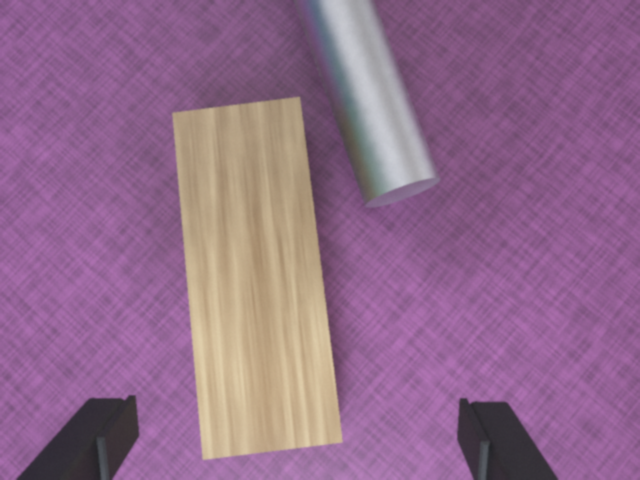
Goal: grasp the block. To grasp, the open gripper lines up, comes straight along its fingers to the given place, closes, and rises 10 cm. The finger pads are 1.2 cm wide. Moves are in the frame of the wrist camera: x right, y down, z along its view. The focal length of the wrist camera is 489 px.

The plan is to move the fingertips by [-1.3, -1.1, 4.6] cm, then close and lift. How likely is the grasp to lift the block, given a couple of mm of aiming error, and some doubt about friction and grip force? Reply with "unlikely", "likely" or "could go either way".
likely

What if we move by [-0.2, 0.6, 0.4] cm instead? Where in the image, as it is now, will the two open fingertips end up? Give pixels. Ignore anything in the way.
[137, 431] and [447, 435]
